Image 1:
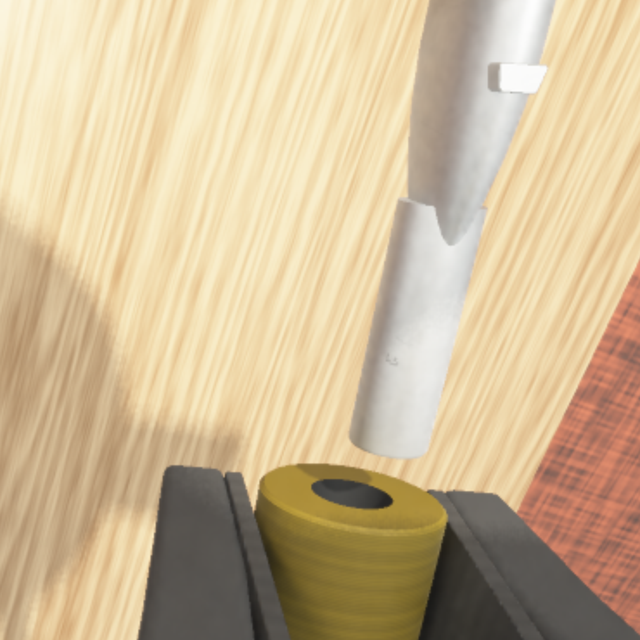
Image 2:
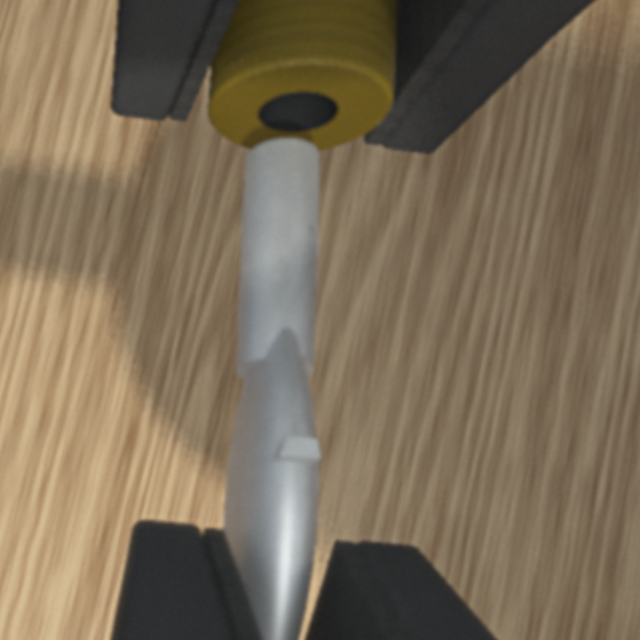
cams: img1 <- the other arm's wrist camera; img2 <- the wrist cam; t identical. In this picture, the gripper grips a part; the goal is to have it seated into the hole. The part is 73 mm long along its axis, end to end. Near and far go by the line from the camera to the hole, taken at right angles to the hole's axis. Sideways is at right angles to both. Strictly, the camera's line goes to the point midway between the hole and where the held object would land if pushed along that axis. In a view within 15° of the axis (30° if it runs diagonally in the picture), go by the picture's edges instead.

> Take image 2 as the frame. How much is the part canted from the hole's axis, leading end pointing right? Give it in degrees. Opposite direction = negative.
-1
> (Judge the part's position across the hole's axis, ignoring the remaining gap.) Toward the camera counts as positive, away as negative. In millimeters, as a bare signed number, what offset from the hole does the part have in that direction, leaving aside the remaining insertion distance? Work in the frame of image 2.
1.9
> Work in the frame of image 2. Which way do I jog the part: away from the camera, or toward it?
away
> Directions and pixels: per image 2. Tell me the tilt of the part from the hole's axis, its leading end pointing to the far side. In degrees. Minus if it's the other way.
3
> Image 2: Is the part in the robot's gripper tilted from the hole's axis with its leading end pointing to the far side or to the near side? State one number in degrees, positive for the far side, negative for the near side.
3
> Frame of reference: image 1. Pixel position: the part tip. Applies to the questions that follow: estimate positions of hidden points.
(386, 444)
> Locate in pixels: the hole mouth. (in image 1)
(351, 493)
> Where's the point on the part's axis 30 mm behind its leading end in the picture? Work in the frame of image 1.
(472, 69)
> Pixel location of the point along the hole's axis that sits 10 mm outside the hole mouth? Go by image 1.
(373, 386)
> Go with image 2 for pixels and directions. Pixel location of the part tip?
(282, 157)
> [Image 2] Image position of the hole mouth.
(297, 112)
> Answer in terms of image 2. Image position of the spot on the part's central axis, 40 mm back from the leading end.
(266, 591)
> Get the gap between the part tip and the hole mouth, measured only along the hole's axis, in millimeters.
5.3 mm
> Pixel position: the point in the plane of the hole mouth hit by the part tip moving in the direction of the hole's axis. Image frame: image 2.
(285, 102)
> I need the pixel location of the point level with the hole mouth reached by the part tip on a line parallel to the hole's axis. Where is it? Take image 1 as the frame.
(374, 501)
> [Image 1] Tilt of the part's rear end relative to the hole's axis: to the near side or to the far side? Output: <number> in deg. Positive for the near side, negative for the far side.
3
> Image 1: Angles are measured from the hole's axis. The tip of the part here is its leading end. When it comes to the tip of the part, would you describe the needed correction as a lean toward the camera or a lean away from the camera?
Toward
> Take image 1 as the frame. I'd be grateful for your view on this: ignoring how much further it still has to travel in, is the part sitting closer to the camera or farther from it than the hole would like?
closer
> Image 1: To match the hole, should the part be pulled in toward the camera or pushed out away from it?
Pushed out
